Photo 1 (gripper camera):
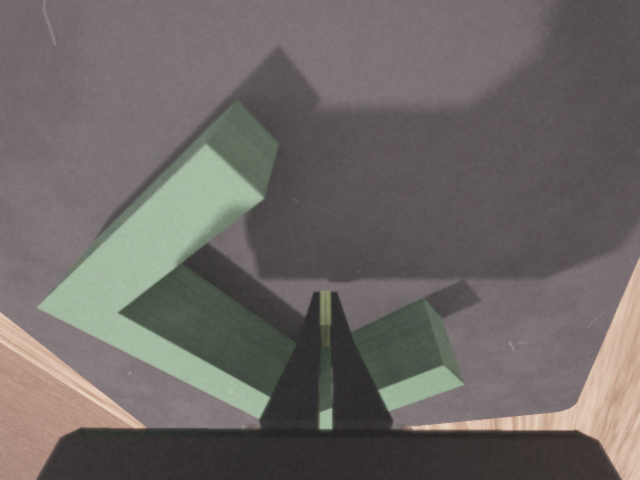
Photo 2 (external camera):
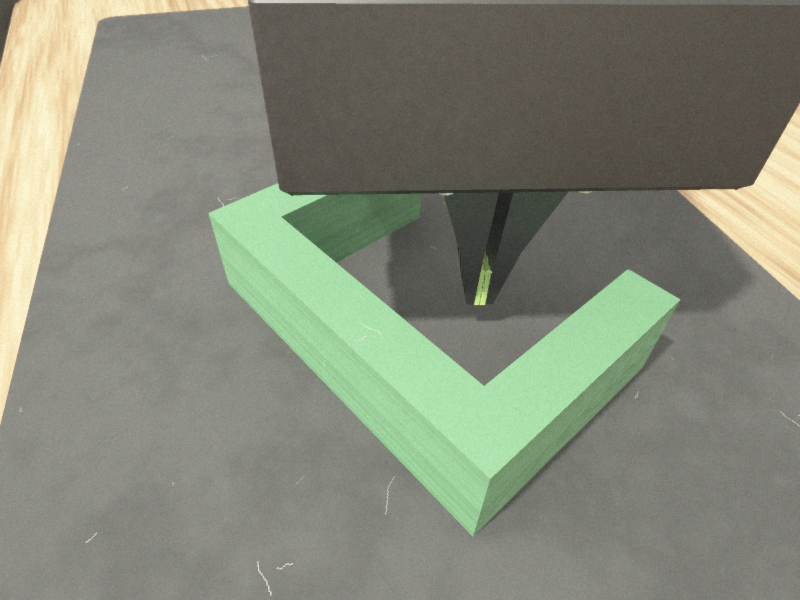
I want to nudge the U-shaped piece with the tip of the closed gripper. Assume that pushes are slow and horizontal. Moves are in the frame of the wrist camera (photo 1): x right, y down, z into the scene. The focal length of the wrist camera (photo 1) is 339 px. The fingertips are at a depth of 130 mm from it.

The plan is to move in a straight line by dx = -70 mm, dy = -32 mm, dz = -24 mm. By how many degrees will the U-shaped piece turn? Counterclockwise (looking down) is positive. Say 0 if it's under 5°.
10
